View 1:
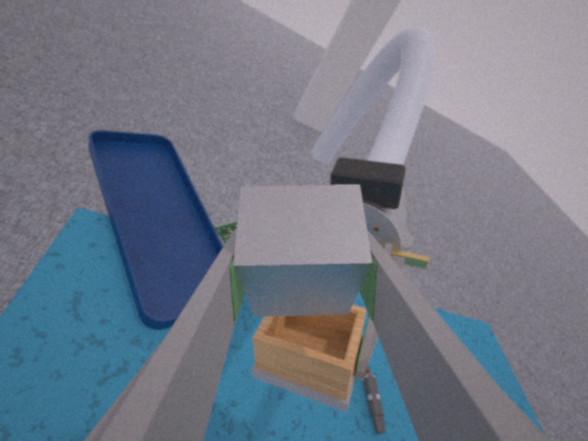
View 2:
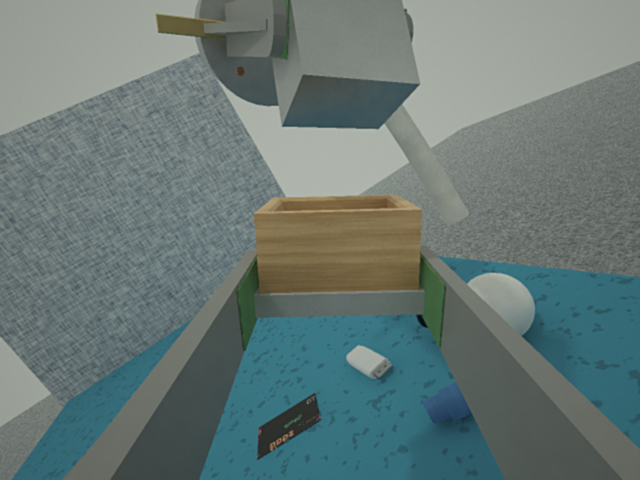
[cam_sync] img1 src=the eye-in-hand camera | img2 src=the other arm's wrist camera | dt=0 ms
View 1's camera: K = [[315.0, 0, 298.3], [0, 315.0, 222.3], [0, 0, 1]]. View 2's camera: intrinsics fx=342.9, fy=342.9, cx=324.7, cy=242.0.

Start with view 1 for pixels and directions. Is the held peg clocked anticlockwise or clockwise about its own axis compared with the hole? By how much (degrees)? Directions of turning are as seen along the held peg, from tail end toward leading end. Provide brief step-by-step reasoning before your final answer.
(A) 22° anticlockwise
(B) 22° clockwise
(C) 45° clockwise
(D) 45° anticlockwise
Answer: Across its leading end, its midline runs from (256, 284) to (344, 282)
Matched to the hole, that would run from (260, 269) to (343, 298)
So it's rolled about 22° anticlockwise
So: A

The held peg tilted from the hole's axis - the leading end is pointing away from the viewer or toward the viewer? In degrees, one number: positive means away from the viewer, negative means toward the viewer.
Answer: +25

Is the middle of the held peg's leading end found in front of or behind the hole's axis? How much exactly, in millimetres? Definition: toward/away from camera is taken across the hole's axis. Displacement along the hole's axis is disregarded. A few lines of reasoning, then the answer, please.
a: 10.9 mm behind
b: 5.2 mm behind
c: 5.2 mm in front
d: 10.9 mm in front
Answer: View 1: leading end at (300, 283), hole at (312, 322)
View 2: leading end at (347, 106), hole at (335, 202)
Let g be the gap along the axis, d the offset away from view 1's camera, and s the offset to the right in view 1
s ≈ -6.3 mm
In view 1 it looks 15.8 mm out along the axis: 0.64 g + 0.77 d + 0.02 s = 15.8
In view 2 it looks 31.7 mm out along the axis: 0.99 g - 0.13 d - 0.04 s = 31.7
Solving: g = 31.1 mm, d = -5.2 mm
So: c
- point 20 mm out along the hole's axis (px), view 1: (314, 293)
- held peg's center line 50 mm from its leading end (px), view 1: (301, 222)
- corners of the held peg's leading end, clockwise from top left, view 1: (257, 255), (341, 253), (348, 314), (254, 316)
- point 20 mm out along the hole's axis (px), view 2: (334, 140)
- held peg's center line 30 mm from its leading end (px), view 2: (333, 27)
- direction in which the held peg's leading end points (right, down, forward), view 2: [0.16, 0.98, -0.16]
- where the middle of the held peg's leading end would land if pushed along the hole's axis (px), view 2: (348, 199)
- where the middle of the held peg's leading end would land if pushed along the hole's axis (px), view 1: (299, 329)
